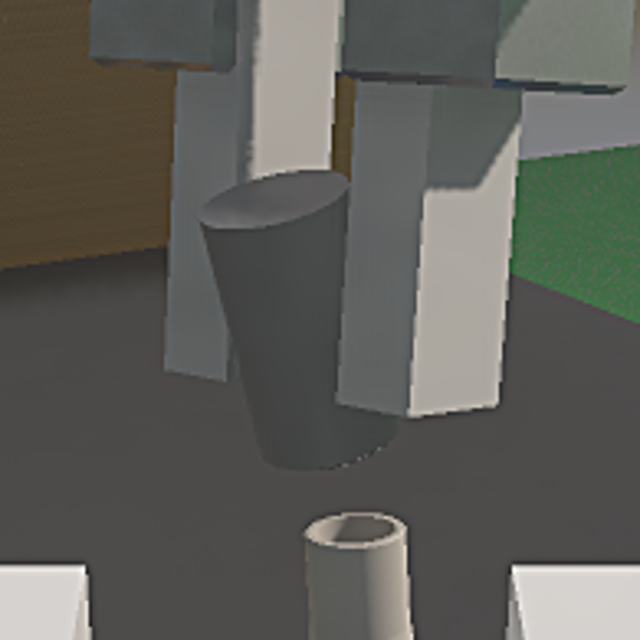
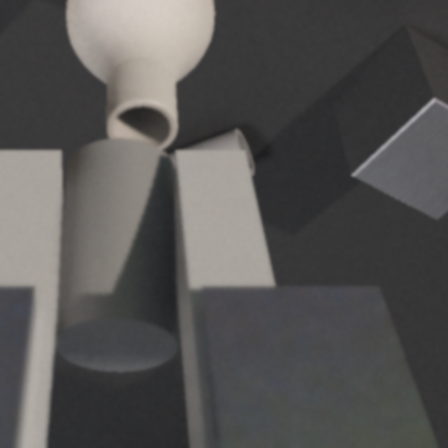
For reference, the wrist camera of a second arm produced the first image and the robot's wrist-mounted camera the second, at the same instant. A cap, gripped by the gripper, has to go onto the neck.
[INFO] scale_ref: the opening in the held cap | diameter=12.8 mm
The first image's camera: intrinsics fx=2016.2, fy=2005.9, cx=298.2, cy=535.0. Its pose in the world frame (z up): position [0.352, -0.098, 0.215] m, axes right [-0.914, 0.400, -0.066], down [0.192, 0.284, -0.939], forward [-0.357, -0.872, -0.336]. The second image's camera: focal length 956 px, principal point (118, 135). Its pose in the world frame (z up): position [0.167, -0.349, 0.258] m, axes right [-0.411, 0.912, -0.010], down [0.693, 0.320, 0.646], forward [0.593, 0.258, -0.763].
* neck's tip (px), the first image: (354, 529)
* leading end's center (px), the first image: (330, 437)
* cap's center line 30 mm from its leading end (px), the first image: (274, 202)
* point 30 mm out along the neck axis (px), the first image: (339, 283)
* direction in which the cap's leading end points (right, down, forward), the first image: [0.22, 0.86, 0.47]
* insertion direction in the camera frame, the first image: [0.07, 0.94, 0.34]
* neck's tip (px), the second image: (141, 128)
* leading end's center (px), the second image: (120, 169)
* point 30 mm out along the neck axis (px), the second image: (143, 261)
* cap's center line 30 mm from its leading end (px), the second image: (116, 343)
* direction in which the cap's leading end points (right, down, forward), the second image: [0.02, -0.79, 0.61]
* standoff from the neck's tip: 10.9 mm
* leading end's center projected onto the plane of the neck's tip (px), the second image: (121, 126)
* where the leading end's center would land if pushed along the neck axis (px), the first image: (335, 523)
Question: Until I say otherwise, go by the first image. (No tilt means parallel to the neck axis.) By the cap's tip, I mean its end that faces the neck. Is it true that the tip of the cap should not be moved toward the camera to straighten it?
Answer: No
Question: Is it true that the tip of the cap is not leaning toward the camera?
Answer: Yes
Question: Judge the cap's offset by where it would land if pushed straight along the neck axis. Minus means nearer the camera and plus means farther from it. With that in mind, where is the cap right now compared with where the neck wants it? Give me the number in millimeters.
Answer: +2.7 mm
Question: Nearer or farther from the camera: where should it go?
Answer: nearer
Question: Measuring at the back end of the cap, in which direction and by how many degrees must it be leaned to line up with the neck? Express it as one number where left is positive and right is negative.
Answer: -8.7°
